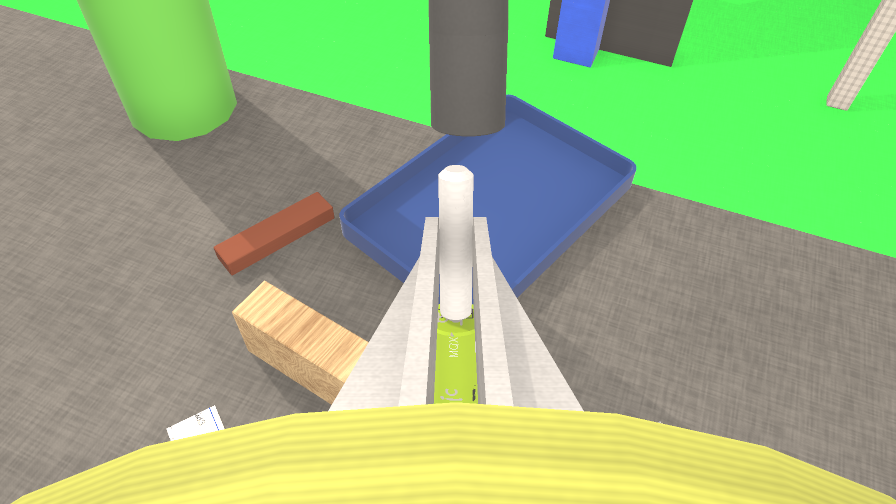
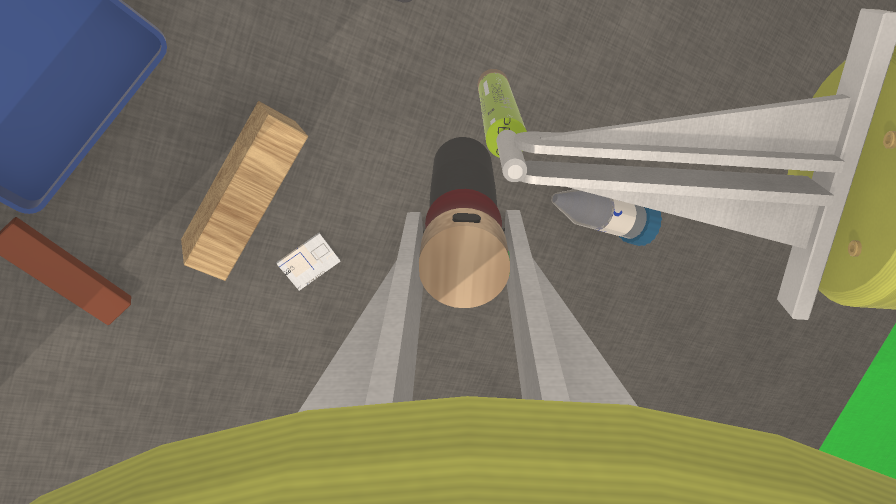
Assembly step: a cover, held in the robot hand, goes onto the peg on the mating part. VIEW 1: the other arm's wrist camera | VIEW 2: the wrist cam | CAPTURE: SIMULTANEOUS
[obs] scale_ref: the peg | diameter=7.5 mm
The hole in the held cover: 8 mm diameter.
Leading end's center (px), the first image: (468, 125)
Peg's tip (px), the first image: (455, 168)
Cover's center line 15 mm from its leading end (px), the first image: (468, 59)
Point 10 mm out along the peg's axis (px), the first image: (455, 122)
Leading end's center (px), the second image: (462, 165)
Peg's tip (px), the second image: (515, 172)
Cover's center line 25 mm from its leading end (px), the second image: (463, 194)
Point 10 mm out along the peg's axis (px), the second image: (517, 182)
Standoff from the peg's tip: 4.6 mm
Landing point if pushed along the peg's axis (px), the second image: (462, 160)
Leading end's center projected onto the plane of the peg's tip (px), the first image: (467, 144)
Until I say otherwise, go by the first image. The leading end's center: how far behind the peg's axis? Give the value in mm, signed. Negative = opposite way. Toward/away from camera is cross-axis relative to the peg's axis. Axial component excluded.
16.1
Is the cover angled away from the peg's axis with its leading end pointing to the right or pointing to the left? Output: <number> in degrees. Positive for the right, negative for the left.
0
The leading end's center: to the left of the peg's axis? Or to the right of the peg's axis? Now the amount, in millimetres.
Right, 2.6 mm
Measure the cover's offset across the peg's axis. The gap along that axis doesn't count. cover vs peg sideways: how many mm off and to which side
2.6 mm, right
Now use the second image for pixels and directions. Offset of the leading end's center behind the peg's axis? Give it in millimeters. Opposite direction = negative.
-6.0
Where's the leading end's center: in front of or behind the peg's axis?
In front
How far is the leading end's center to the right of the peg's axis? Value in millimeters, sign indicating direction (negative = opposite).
-15.2
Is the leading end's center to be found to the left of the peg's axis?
Yes
